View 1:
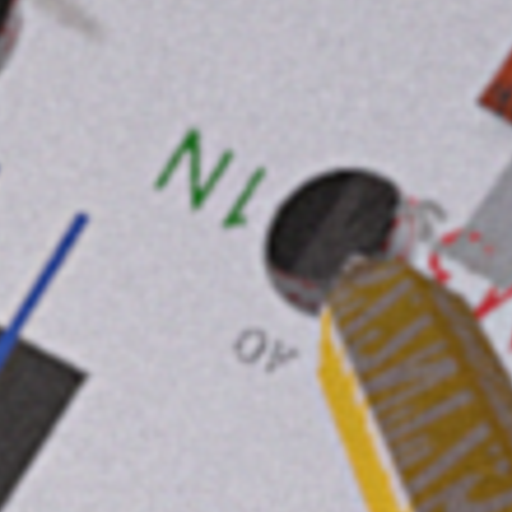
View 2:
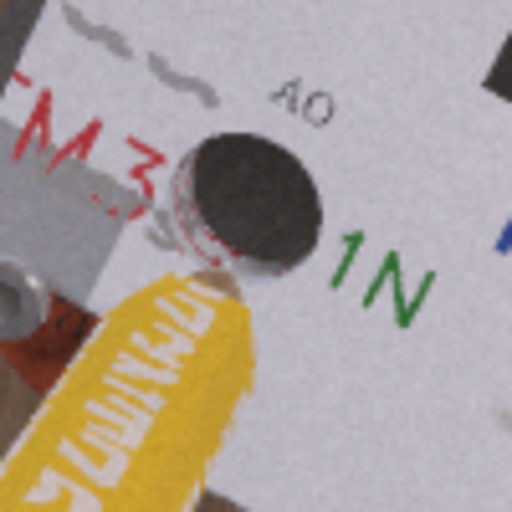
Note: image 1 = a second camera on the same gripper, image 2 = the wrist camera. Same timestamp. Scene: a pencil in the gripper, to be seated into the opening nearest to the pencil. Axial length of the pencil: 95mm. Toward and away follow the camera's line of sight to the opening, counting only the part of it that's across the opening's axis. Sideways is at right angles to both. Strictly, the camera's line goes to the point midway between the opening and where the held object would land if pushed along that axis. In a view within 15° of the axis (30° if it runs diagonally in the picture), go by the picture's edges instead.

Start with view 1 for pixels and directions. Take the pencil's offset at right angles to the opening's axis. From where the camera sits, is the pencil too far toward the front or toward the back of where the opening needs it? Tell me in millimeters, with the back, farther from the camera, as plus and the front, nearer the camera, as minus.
-2 mm
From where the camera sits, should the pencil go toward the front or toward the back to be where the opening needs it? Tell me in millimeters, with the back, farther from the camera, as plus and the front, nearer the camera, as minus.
+2 mm
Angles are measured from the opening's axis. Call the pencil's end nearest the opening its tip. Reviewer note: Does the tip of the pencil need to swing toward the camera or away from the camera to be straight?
The tip needs to swing 5° toward the camera.
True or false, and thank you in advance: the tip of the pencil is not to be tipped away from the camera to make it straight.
True
